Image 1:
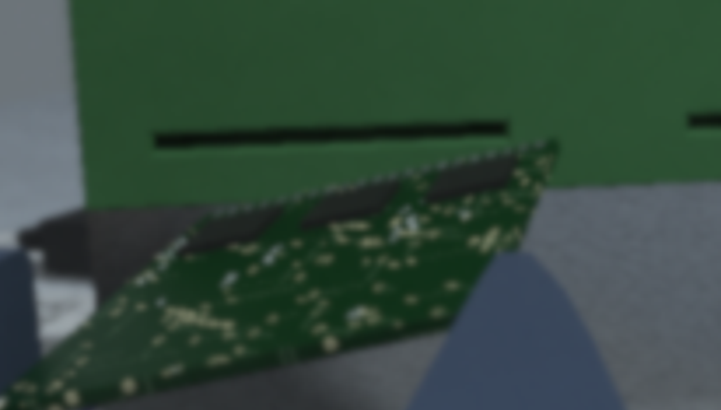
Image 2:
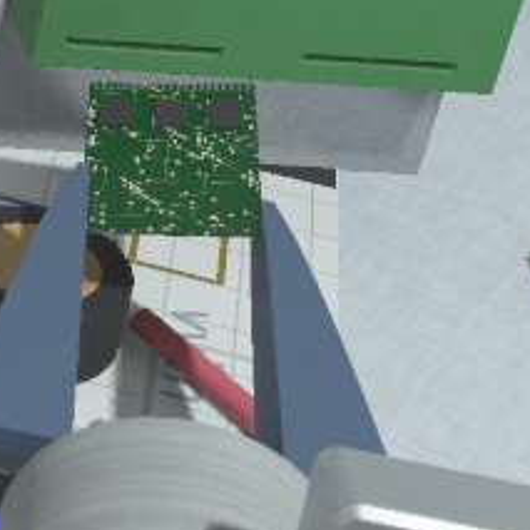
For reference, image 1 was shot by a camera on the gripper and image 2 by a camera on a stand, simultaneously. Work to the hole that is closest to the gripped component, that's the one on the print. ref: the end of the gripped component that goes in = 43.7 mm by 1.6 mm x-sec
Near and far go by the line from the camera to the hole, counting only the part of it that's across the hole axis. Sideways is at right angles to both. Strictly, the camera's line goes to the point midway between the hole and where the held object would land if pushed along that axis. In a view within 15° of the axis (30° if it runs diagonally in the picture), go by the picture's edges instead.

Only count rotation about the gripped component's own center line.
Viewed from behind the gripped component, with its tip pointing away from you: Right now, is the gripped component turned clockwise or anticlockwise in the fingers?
Anticlockwise

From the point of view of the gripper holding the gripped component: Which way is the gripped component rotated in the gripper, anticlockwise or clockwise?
Anticlockwise

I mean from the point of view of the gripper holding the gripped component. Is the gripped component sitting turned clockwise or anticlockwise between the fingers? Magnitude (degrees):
13° anticlockwise

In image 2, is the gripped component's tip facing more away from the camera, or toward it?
Away

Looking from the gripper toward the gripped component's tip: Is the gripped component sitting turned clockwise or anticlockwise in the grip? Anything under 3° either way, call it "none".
Anticlockwise
